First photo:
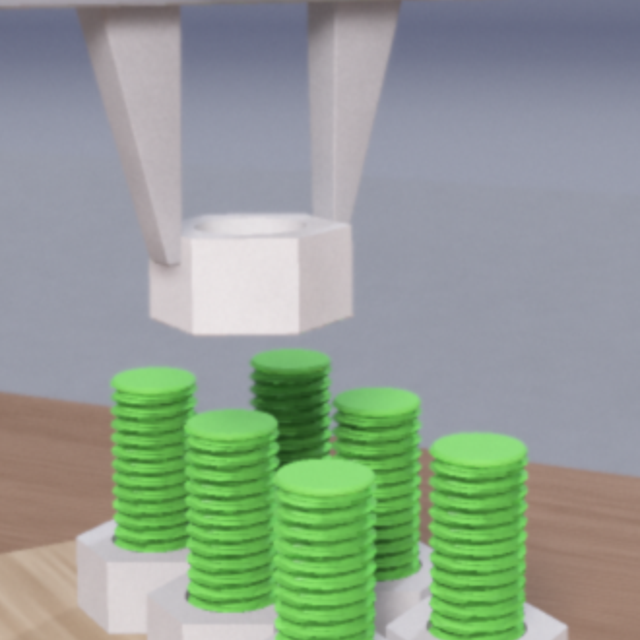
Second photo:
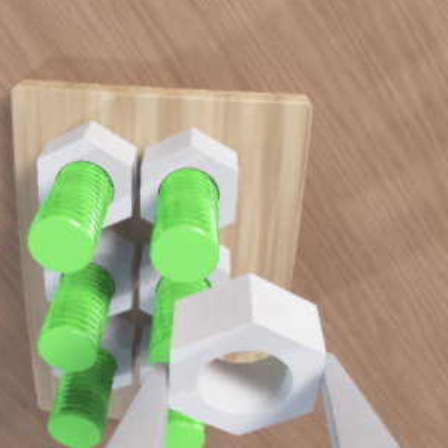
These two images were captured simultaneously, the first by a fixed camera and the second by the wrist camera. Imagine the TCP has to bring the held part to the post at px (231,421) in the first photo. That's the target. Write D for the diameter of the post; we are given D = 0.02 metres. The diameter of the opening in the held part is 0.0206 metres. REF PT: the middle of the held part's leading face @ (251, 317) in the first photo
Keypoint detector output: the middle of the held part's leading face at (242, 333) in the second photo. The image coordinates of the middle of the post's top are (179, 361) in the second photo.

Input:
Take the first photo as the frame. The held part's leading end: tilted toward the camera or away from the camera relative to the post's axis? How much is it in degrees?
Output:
toward, 2°
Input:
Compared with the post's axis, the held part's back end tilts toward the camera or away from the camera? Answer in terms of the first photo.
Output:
away
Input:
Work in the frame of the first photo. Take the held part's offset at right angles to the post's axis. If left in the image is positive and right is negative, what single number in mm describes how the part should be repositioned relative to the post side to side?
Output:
+4.0 mm
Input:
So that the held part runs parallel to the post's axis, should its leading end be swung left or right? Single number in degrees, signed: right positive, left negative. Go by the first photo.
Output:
-1
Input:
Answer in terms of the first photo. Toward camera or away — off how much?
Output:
41.9 mm toward the camera.
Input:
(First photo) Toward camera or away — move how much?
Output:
41.9 mm away from the camera.
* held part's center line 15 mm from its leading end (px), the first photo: (250, 237)
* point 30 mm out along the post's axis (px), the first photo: (230, 280)
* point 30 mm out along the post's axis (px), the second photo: (174, 431)
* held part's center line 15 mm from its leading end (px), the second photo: (244, 377)
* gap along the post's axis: 31.9 mm
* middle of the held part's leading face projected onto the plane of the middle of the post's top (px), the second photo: (237, 261)
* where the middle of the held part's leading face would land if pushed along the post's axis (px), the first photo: (252, 484)
